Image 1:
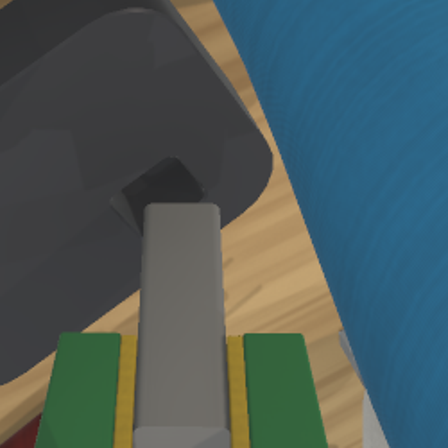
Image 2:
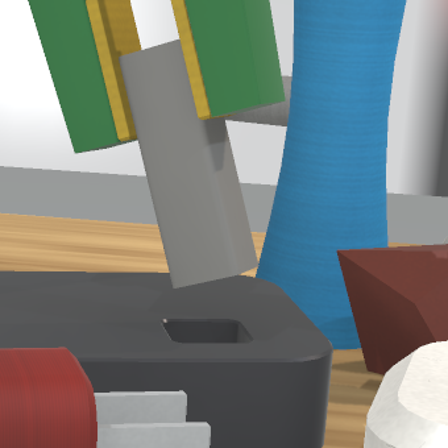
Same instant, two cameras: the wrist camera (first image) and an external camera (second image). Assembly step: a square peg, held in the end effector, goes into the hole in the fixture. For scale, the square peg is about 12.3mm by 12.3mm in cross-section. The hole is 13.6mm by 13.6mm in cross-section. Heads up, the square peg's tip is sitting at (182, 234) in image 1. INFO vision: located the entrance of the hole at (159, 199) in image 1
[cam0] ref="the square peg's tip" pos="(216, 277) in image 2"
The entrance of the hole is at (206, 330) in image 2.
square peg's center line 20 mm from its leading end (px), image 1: (181, 334)
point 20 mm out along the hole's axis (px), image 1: (200, 291)
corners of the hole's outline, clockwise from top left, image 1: (107, 201), (173, 154), (209, 196), (146, 242)
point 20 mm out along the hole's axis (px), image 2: (214, 217)
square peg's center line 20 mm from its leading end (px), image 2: (189, 162)
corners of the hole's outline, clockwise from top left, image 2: (160, 319), (236, 319), (254, 342), (174, 342)
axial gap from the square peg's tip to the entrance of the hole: 0.94 cm
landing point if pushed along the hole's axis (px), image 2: (212, 329)
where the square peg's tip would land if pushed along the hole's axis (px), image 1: (163, 193)
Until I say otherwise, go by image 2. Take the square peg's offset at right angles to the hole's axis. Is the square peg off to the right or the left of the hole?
It's off to the right.
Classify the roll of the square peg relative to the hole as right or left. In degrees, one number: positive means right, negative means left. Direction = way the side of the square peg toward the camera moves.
-31
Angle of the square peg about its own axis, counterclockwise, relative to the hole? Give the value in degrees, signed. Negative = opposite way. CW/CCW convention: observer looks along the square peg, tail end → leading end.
-31
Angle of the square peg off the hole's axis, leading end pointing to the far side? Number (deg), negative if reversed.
-11
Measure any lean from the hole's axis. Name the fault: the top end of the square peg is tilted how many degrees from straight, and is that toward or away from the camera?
11 degrees away from the camera
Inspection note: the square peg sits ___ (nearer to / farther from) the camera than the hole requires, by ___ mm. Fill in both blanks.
Farther from, 0.8 mm
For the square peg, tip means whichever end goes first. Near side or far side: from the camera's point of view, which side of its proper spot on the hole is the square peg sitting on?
Far side
